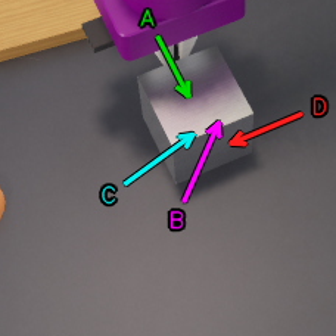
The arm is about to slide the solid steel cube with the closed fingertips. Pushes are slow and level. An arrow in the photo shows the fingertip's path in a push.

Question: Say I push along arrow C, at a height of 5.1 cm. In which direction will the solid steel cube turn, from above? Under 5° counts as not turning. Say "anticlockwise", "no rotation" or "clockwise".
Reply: anticlockwise
